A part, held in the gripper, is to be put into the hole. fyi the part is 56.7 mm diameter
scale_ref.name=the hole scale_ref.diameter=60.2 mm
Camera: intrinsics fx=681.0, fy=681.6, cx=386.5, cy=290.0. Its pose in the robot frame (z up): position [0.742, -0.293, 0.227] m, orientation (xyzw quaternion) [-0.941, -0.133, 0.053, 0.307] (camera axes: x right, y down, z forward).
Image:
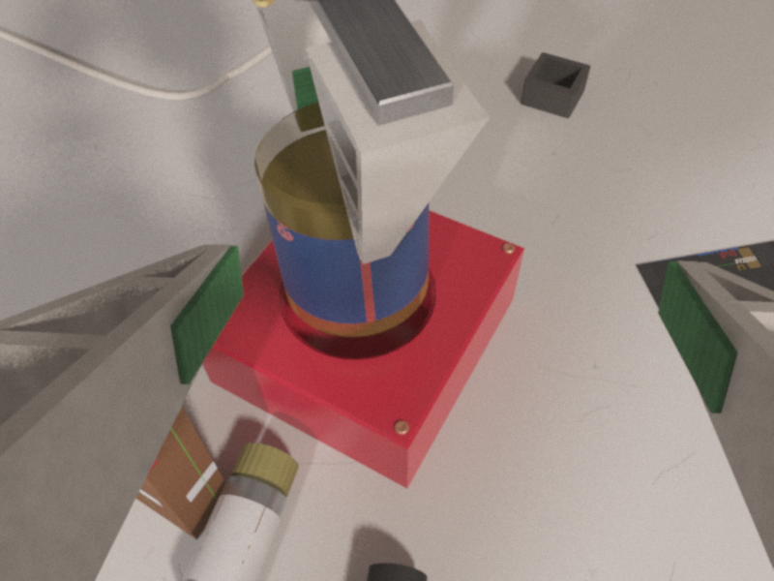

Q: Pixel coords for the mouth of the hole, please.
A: (357, 291)

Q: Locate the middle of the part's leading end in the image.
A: (357, 281)

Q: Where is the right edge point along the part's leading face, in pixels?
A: (422, 274)

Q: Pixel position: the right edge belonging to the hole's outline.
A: (430, 285)

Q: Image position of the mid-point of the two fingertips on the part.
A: (339, 184)

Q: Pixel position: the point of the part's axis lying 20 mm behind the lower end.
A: (353, 247)

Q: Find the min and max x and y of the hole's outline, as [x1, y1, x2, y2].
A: [284, 236, 431, 355]

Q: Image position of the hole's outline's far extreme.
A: (352, 236)

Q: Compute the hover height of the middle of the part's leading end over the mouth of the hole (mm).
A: 8

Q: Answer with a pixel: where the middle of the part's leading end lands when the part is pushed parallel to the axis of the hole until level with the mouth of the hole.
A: (358, 293)

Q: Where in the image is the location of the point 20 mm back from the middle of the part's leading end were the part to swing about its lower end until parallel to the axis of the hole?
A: (354, 249)

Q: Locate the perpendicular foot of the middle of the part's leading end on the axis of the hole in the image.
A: (356, 279)

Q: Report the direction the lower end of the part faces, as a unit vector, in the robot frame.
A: [0.04, -0.04, -1.00]

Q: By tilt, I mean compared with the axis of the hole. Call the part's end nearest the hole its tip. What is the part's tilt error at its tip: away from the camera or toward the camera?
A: The tip is off by 3° toward the camera.

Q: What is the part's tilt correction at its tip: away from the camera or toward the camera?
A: The tip needs 3° away from the camera.

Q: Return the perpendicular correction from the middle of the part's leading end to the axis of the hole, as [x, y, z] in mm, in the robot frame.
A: [-0.5, 0.8, 0.0]

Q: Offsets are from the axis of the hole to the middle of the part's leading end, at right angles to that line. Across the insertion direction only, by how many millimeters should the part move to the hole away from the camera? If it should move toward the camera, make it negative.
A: +1 mm

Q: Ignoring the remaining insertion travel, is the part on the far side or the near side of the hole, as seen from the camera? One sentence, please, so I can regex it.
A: It is on the near side.
